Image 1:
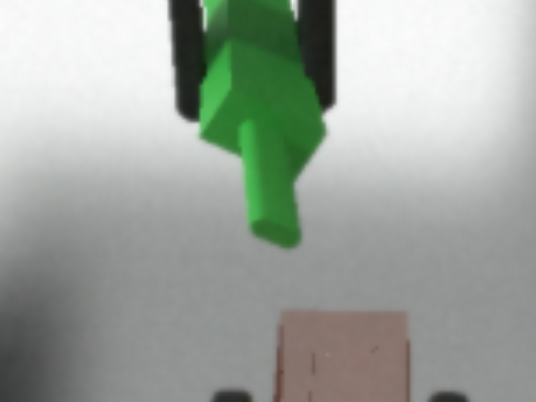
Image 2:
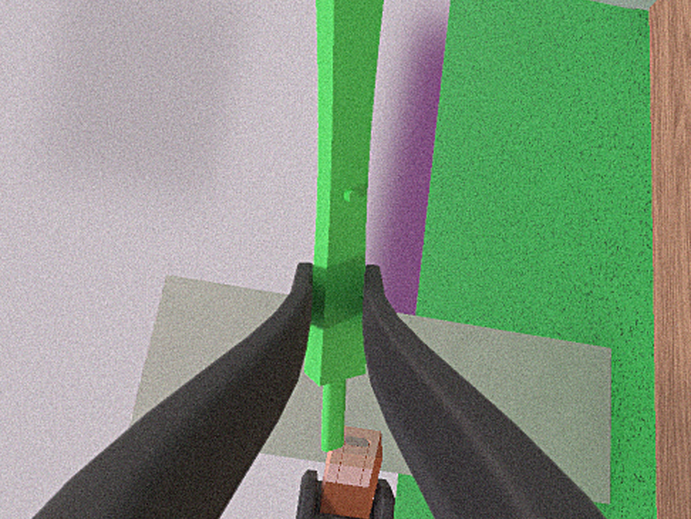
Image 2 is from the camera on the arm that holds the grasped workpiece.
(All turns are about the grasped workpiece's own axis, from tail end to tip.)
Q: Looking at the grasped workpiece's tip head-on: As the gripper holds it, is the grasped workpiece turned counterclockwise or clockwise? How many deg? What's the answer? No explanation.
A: 32° clockwise

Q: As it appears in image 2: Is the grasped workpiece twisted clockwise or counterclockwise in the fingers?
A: counterclockwise

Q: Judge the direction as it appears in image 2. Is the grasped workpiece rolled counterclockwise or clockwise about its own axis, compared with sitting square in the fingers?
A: counterclockwise

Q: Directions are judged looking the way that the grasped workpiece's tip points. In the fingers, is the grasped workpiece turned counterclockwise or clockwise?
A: counterclockwise

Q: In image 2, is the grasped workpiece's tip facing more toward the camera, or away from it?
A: away
